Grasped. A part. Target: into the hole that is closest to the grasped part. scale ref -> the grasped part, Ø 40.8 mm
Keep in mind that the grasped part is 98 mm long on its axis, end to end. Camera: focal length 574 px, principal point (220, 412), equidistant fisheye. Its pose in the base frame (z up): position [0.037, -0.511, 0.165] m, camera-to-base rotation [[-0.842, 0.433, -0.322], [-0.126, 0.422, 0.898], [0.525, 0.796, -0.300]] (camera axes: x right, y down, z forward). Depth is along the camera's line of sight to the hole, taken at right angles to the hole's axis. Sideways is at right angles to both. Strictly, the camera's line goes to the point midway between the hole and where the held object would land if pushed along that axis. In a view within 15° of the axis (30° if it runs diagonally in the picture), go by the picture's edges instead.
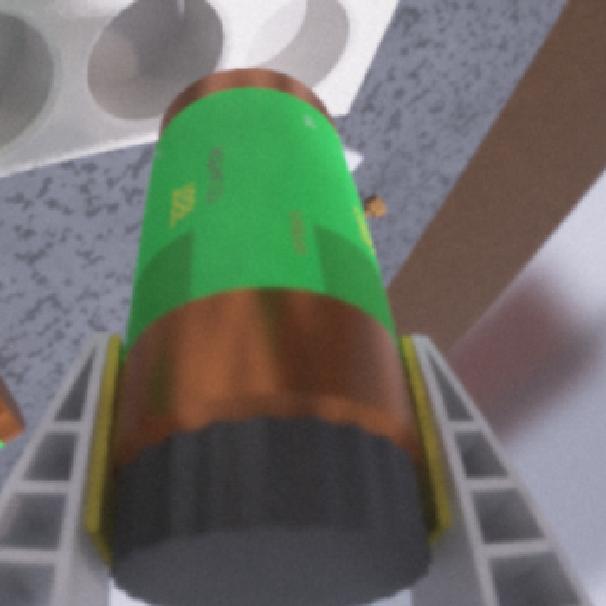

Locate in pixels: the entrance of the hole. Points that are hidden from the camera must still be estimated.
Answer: (161, 61)
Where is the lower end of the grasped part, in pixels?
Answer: (247, 143)
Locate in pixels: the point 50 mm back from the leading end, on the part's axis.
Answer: (257, 295)
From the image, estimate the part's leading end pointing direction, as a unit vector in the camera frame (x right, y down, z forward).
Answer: [0.00, -0.84, 0.55]
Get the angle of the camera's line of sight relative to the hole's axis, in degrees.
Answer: 41 degrees
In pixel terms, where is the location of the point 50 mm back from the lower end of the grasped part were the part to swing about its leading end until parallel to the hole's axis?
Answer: (388, 301)
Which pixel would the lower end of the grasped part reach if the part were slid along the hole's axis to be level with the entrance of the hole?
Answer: (161, 60)
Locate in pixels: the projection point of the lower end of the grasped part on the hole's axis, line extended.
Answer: (247, 145)
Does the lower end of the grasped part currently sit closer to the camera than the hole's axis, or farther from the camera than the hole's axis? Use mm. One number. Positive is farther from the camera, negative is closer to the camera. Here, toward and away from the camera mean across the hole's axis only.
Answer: 0
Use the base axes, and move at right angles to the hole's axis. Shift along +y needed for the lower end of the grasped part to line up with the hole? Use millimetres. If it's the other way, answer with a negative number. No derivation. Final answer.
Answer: 0
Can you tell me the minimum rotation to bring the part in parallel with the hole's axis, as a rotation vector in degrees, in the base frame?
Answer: [-9, -33, 0]
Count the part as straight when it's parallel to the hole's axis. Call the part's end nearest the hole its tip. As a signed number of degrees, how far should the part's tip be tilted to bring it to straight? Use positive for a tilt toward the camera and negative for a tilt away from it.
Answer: +29°
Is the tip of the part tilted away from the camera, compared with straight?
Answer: Yes
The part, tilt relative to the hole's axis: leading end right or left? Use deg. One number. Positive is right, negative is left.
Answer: +18
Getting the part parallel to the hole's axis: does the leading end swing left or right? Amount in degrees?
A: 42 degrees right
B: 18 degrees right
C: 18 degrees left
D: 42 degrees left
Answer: C
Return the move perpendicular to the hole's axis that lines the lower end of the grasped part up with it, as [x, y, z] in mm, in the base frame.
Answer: [-0.1, 0.4, 0.0]
